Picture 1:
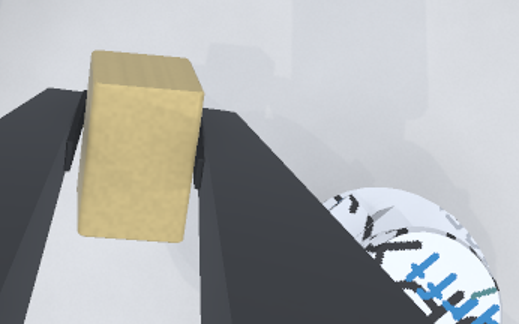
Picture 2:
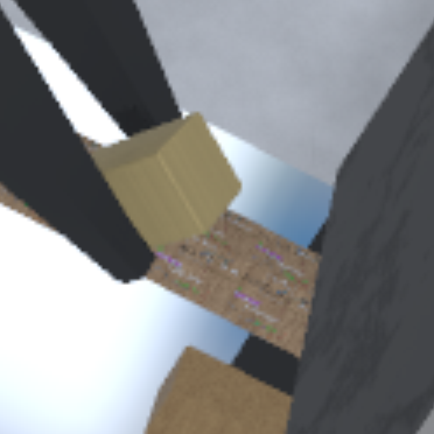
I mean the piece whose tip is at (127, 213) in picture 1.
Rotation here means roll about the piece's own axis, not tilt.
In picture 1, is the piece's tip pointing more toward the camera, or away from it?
Away
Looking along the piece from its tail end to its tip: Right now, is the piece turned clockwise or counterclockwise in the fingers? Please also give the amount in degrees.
Counterclockwise, 7.5 degrees
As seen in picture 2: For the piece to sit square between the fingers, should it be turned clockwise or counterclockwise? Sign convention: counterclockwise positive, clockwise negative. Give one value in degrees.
7.5
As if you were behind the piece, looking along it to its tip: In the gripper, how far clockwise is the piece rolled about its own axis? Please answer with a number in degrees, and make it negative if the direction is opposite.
-7.5
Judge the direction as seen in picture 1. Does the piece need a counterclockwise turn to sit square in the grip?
No
